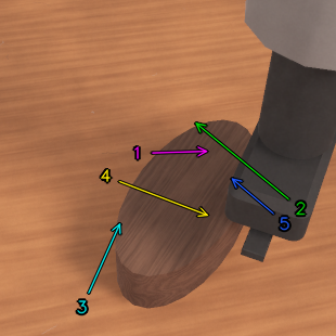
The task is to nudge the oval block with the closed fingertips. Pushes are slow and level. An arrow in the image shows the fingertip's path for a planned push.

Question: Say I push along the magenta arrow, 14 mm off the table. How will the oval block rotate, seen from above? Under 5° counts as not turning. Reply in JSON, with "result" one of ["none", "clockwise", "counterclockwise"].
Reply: {"result": "clockwise"}
